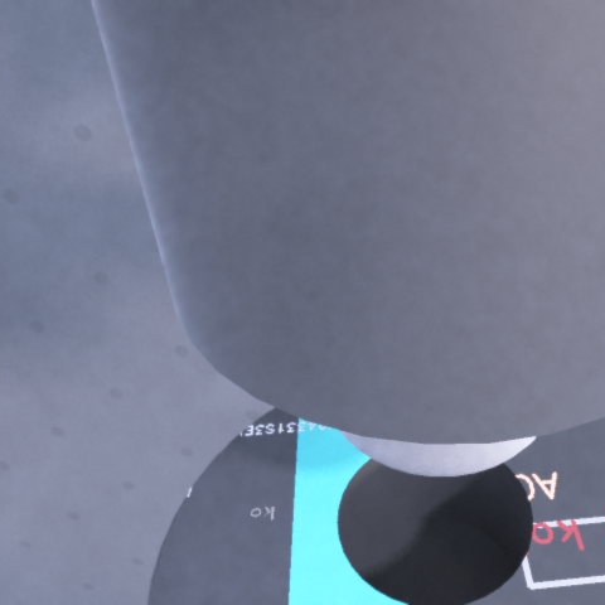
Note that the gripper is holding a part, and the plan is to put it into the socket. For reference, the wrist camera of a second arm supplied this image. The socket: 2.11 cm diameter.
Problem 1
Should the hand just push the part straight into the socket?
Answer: Yes. It's lined up and straight, so push it straight in.
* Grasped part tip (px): x=439, y=388
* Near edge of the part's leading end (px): x=436, y=476
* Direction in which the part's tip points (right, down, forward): [-0.02, 0.79, 0.61]
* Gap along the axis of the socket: 18.8 mm
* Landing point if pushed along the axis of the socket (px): x=435, y=512
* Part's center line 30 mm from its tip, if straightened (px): x=450, y=61
